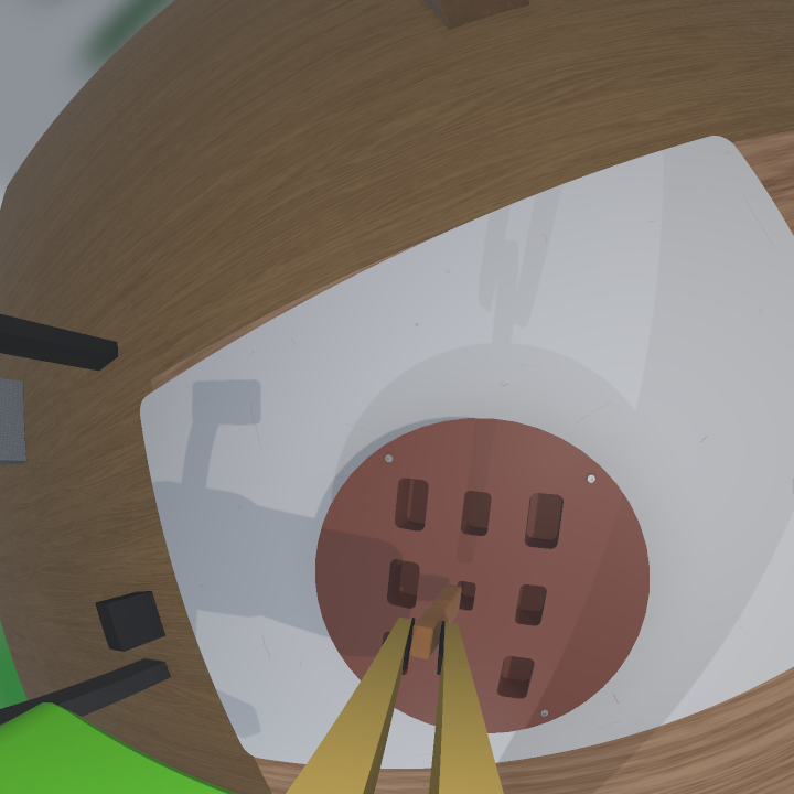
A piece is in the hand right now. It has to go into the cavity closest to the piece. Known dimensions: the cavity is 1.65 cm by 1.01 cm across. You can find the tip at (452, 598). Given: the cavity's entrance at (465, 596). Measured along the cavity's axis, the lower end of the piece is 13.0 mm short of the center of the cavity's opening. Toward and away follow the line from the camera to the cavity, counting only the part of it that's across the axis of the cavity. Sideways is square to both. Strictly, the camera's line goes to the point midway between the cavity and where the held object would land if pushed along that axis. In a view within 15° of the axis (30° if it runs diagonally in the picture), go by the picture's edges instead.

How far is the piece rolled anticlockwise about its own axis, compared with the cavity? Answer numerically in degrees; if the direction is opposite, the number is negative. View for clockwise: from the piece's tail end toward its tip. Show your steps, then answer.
Across its tip, its midline runs from (445, 596) to (459, 599)
Matched to the cavity, that would run from (445, 596) to (459, 599)
So it's rolled about 0°
Answer: 0

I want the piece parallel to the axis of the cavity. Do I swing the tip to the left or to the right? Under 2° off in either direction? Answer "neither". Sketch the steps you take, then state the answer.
Tip at (452, 598)
50 mm back along its center line: (423, 639)
If it were straight, that would be at (423, 639)
The difference has a component of 0.1 px to the right
At about 2.47 px/mm, that's 0.1 / 2.47 = 0.0 mm
Its tail end leans asin(0.0 / 50) = 0° that way
Answer: neither

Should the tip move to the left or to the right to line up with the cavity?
Right

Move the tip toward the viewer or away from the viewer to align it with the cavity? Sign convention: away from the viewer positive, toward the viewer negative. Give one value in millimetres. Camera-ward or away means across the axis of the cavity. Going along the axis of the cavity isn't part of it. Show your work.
Tip at (452, 598), cavity at (465, 596)
Gap along the axis ≈ 13.0 mm
Pushed straight in, it lands at (458, 589)
Its miss has a component of 1.6 px toward the viewer
Scale that way ≈ 1.71 px/mm
Offset = 1.6 / 1.71 = 0.9 mm
Answer: 0.9
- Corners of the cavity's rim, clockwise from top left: (457, 580), (476, 583), (472, 611), (454, 608)
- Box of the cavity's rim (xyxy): [454, 580, 476, 611]
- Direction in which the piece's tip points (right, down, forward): [0.35, 0.10, 0.93]
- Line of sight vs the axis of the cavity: 23°
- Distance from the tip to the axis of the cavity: 5.2 mm
